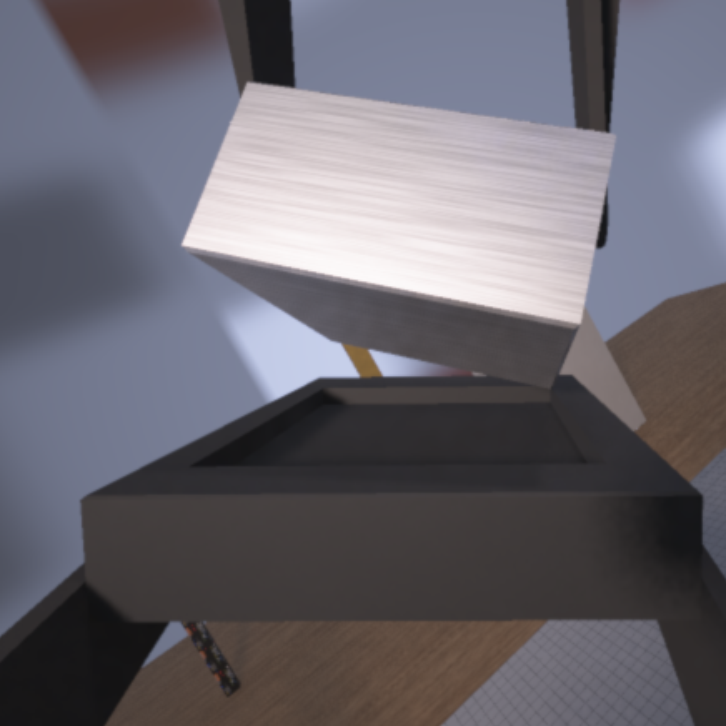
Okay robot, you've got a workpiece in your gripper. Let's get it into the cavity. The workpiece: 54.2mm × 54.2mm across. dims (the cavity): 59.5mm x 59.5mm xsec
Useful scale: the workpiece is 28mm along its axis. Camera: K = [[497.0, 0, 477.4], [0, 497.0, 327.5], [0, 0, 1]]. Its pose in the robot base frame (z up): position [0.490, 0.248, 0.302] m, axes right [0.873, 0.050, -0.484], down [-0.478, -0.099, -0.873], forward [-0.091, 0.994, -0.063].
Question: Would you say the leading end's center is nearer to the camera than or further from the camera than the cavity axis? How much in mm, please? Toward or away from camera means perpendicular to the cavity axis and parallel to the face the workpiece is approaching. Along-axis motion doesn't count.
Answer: nearer, 9.3 mm
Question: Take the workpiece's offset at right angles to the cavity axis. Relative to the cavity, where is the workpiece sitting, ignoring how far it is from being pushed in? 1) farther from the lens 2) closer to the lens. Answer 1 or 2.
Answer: 2
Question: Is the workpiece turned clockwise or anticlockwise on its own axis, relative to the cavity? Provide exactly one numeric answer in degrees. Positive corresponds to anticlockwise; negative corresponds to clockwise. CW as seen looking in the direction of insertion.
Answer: -6
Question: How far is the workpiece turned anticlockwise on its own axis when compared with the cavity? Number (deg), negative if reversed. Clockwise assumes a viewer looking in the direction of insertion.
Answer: -6
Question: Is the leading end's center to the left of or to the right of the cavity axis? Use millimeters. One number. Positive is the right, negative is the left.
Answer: -1.4
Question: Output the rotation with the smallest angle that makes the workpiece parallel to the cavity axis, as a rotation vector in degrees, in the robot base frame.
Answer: [16, -13, -8]
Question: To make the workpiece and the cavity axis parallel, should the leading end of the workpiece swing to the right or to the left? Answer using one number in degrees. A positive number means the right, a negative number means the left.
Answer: 16
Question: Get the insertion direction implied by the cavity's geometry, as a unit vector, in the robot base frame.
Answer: [-0.47, -0.03, -0.88]
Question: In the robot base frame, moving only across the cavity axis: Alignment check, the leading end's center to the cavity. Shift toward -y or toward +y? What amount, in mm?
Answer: +y, 9.4 mm
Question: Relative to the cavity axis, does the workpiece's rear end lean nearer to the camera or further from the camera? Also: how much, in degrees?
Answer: further, 16 degrees
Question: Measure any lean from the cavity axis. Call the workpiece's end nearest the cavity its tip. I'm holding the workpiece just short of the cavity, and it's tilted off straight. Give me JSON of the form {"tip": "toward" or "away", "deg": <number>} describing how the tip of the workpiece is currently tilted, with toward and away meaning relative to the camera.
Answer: {"tip": "toward", "deg": 16}
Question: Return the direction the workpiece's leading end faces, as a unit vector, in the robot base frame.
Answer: [-0.63, -0.33, -0.70]
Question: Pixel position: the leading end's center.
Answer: (413, 337)
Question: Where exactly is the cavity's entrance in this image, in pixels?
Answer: (422, 414)
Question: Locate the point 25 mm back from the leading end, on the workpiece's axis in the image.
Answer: (446, 213)
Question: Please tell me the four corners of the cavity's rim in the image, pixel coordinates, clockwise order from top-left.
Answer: (188, 466), (323, 388), (550, 385), (606, 463)
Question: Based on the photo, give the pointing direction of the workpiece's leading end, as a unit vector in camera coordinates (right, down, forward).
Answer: [-0.23, 0.95, -0.23]
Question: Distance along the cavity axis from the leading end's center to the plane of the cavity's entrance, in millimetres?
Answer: 16.5 mm
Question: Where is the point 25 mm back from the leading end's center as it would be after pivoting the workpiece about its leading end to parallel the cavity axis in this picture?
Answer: (409, 196)
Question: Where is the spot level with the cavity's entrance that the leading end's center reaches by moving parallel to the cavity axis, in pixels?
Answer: (414, 427)
